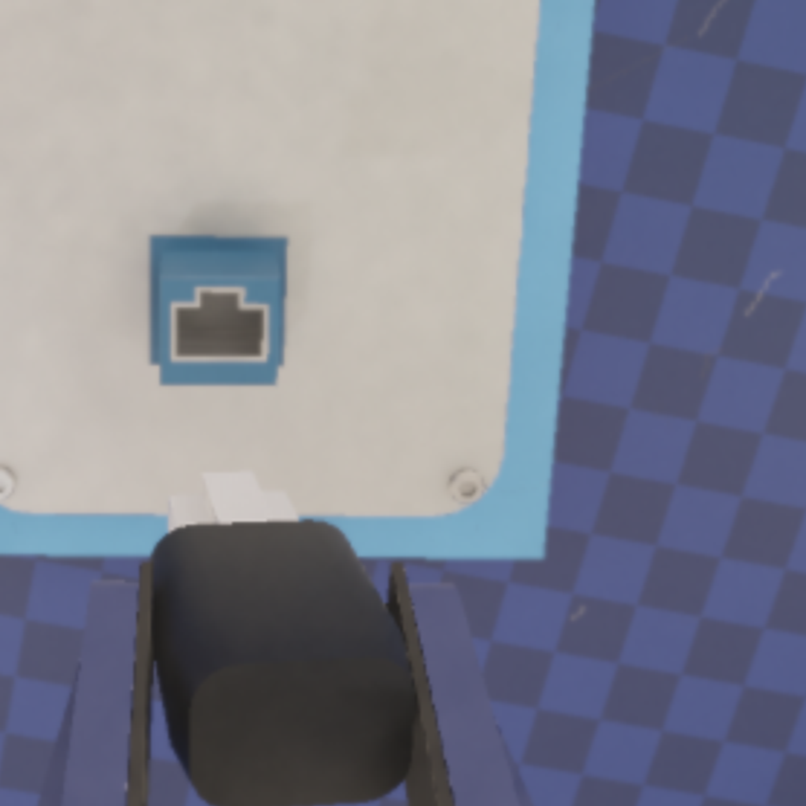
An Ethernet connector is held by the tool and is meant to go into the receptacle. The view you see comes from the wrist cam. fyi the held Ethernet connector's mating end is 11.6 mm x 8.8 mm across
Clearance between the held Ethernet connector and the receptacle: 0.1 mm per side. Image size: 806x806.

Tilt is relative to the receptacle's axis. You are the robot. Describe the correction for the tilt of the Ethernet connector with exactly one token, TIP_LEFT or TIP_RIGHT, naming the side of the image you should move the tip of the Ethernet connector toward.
TIP_RIGHT
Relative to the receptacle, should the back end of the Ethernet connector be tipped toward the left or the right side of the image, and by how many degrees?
Toward the left side, 7 degrees
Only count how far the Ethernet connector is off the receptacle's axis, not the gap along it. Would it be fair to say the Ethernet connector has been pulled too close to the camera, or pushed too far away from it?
pushed
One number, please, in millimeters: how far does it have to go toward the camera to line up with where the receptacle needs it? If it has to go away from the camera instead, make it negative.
+5.1 mm
